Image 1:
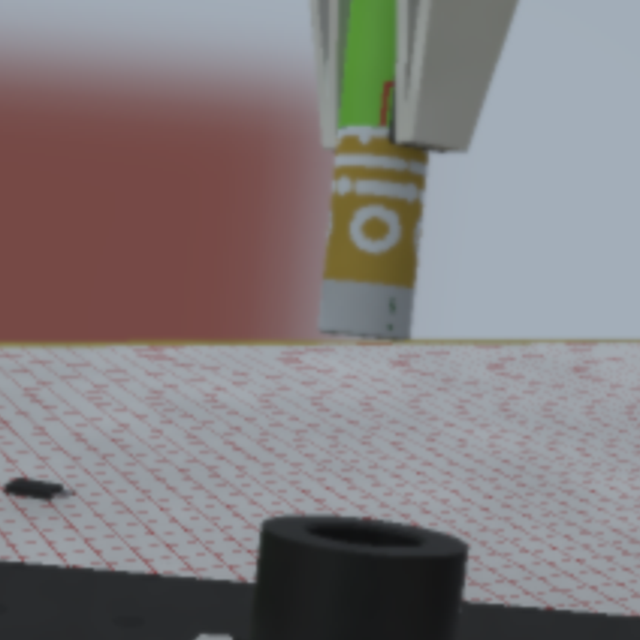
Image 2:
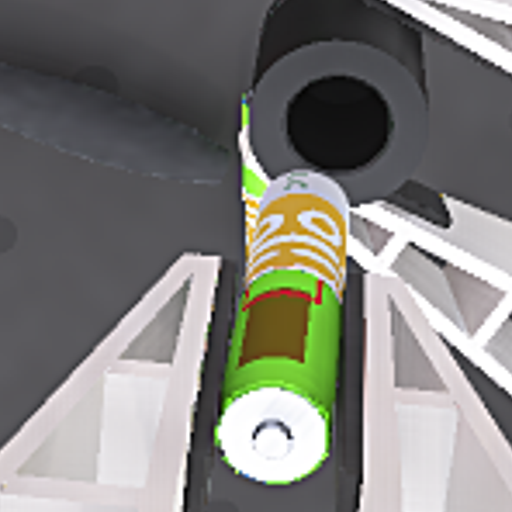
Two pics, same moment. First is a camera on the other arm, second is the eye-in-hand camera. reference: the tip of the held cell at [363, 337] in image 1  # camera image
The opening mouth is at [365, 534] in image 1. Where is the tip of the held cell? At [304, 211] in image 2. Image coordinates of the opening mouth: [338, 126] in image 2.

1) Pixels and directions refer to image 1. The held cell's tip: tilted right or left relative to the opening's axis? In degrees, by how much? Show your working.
Tip at [363, 337]
30 mm back along its center line: [390, 74]
If it were straight, that would be at [394, 74]
The difference has a component of 3.8 px left
At about 8.87 px/mm, that's 3.8 / 8.87 = 0.4 mm
Its back end leans asin(0.4 / 30) = 1° that way, so its tip points right
=> right, 1°

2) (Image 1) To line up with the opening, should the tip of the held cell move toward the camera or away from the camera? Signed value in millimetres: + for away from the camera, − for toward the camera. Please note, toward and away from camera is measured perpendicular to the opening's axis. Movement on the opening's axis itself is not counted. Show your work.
Image 1: tip at [363, 337], opening at [365, 534]
Image 2: tip at [304, 211], opening at [338, 126]
Let g be the gap along the axis, d the offset away from image 1's camera, and s the offset to the right in image 1
s ≈ -2.8 mm
In image 1 it looks 22.1 mm out along the axis: 0.99 g + 0.16 d = 22.1
In image 2 it looks -3.5 mm across the axis (right is positive): -0.85 d + 0.53 s = -3.5
Solving: g = 21.9 mm, d = 2.4 mm
=> -2.4

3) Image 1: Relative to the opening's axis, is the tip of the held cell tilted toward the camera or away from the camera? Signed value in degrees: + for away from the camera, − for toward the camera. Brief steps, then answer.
Tip at [363, 337]
30 mm back along its center line: [390, 74]
If it were straight, that would be at [394, 74]
The difference has a component of 1.1 px away from the camera
At about 1.42 px/mm, that's 1.1 / 1.42 = 0.8 mm
Its back end leans asin(0.8 / 30) = 2° that way, so its tip points toward the camera
=> -2

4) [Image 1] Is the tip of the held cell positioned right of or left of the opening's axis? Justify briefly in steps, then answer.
Tip at [363, 337], opening at [365, 534]
Gap along the axis ≈ 22.0 mm
Pushed straight in, it lands at [341, 528]
Its miss has a component of 24.4 px left
Scale that way ≈ 8.85 px/mm
Offset = 24.4 / 8.85 = 2.8 mm
=> left

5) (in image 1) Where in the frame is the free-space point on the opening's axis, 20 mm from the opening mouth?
[385, 358]

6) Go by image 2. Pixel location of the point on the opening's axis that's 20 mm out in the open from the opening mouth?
[335, 196]

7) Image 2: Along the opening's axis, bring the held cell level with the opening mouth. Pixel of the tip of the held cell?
[310, 132]

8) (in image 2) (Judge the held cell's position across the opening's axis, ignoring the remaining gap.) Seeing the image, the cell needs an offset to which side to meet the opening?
The right

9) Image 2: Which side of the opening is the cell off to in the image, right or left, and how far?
Left, 3.5 mm

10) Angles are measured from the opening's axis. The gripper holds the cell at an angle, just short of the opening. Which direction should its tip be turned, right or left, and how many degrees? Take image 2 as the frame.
Left, 2 degrees

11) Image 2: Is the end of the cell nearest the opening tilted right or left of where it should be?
right
